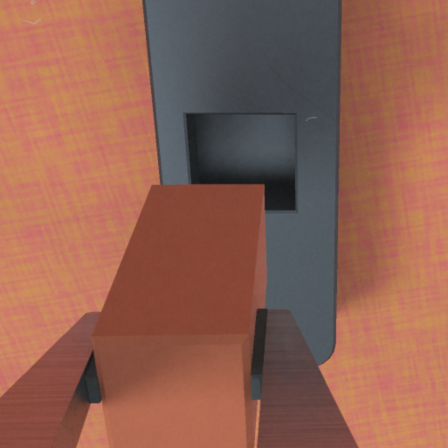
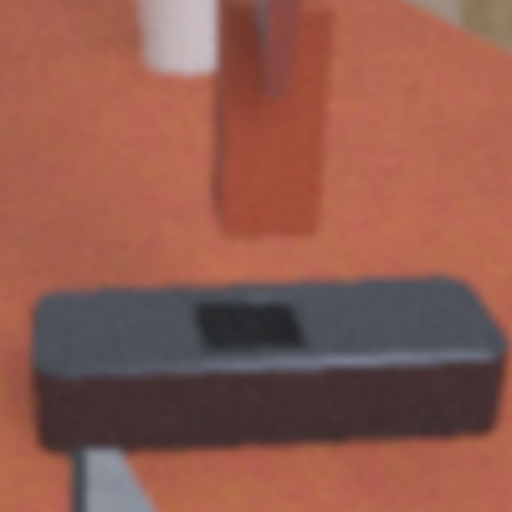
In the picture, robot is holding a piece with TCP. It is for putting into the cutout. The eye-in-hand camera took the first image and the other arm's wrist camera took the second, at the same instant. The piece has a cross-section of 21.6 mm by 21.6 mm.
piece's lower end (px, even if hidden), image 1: [211, 230]
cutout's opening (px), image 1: [242, 164]
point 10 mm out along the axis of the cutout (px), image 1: [239, 182]
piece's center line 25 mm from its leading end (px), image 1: [197, 299]
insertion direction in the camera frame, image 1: [-0.06, -0.46, 0.89]
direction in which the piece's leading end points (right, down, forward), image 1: [-0.06, -0.46, 0.88]
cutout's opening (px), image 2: [248, 322]
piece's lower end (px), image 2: [262, 218]
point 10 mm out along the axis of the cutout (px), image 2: [250, 286]
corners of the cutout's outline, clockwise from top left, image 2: [193, 301], [289, 297], [308, 345], [204, 350]
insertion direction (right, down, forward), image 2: [0.01, 0.88, 0.47]
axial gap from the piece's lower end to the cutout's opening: 29.3 mm
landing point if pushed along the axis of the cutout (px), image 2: [258, 331]
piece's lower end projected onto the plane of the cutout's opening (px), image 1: [224, 171]
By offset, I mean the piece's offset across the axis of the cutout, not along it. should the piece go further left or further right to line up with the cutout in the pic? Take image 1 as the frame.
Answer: further right
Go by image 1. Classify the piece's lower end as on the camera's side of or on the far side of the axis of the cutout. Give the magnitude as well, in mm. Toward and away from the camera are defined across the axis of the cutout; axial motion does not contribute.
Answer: 2.6 mm to the far side
